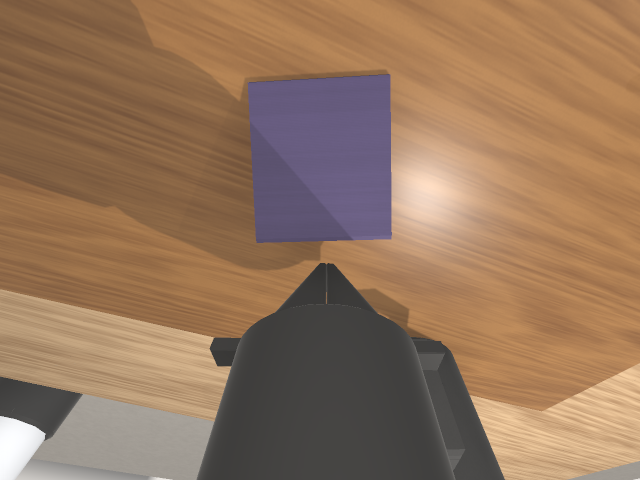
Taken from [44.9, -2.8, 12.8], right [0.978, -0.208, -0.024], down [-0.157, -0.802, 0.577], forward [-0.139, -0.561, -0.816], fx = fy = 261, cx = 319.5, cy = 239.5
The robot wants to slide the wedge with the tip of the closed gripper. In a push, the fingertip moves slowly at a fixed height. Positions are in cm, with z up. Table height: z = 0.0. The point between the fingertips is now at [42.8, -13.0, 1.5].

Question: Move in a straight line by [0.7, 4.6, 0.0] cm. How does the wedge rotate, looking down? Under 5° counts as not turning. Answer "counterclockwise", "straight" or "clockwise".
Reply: straight

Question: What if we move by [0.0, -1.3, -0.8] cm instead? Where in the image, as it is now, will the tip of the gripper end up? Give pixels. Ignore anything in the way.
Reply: [330, 279]
